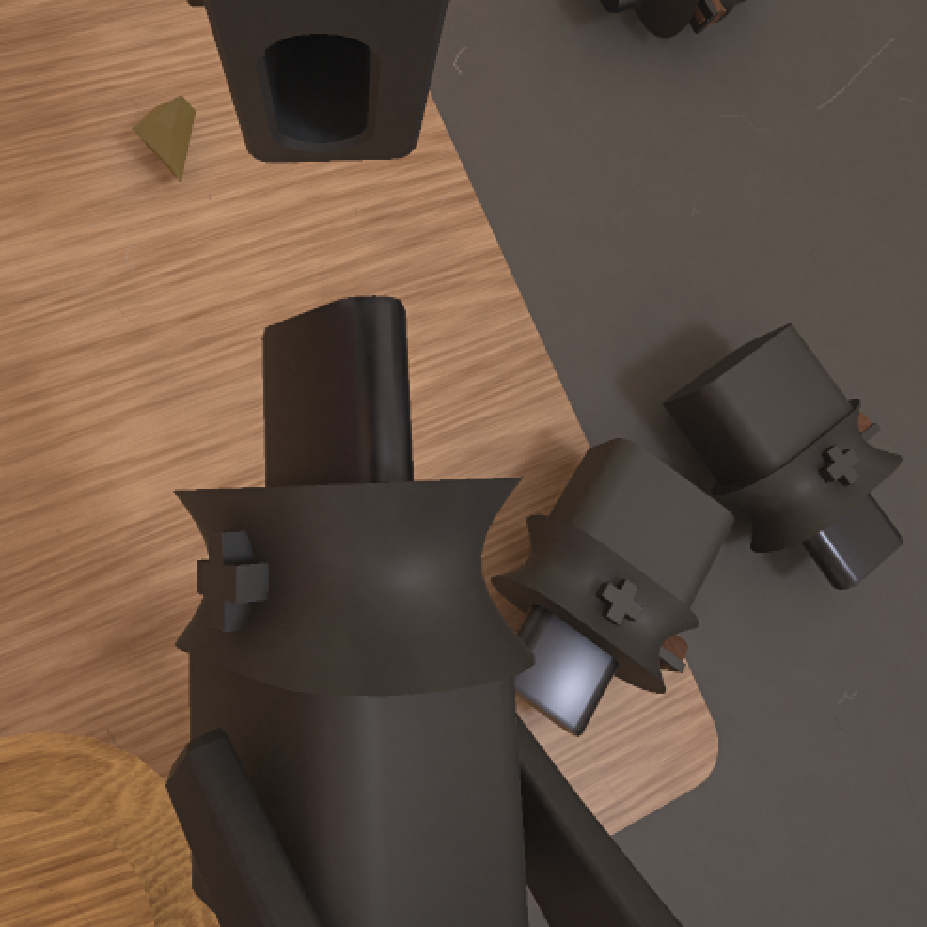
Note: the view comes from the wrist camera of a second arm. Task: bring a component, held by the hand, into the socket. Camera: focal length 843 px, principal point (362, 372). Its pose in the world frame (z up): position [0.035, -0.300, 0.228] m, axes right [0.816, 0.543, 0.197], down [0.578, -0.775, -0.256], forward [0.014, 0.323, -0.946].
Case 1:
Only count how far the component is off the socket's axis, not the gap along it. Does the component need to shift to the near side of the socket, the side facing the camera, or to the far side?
near
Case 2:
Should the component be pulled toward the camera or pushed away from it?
pulled
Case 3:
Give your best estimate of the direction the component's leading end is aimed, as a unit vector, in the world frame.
[-0.60, 0.79, 0.13]
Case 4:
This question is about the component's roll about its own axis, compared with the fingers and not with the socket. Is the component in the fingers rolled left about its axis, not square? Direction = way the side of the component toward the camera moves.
Yes
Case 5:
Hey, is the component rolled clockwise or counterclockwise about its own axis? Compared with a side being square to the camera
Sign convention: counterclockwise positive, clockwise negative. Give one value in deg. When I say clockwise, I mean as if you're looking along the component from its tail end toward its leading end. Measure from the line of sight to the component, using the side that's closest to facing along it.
-31
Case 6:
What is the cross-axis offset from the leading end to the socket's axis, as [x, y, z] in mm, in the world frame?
[-0.3, -1.0, 4.4]
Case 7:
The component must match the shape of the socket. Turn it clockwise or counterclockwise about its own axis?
Counterclockwise
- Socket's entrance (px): (320, 101)
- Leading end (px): (328, 316)
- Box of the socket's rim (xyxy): [265, 39, 371, 149]
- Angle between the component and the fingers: 38°
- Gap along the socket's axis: 27 mm
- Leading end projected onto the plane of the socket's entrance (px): (321, 117)
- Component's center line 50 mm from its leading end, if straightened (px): (342, 723)
